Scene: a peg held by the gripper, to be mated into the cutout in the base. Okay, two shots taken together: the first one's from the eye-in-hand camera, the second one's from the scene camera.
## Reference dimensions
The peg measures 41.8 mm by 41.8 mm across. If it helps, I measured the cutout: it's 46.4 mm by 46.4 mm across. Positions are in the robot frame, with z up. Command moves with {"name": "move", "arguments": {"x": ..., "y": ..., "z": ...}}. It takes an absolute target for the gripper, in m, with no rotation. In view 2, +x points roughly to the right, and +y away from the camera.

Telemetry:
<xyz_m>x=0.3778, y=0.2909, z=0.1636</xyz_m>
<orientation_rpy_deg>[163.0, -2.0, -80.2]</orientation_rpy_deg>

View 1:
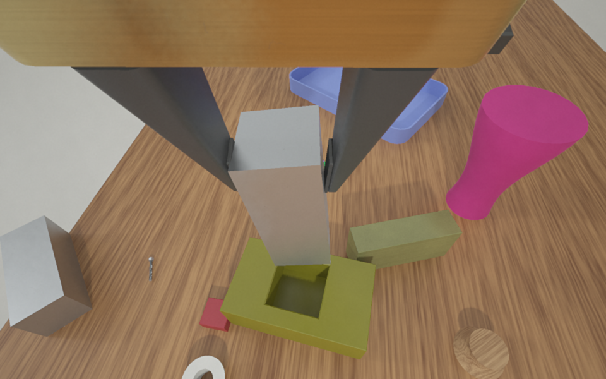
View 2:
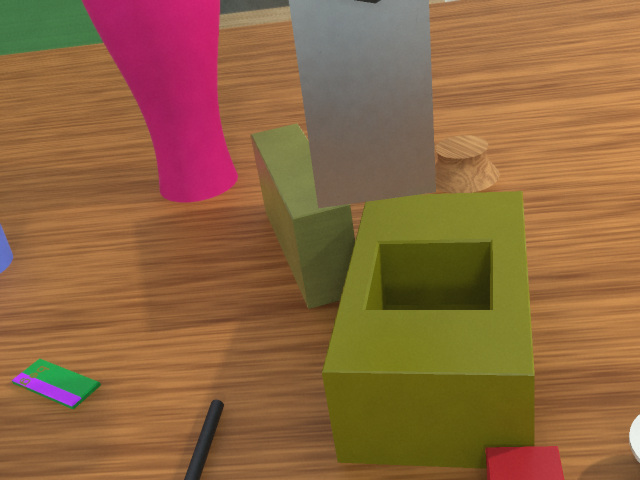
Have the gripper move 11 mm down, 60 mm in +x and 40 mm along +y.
{"name": "move", "arguments": {"x": 0.4378, "y": 0.3309, "z": 0.1526}}
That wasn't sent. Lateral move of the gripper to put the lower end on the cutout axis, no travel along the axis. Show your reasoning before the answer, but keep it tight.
Now at x=0.3778, y=0.2909, z=0.1636
Move by x=0.0194, y=-0.0023, z=0.0000
x: 0.3778 + 0.0194 = 0.3972
y: 0.2909 - 0.0023 = 0.2886
z: 0.1636 + 0.0000 = 0.1636
=> {"name": "move", "arguments": {"x": 0.3972, "y": 0.2886, "z": 0.1636}}
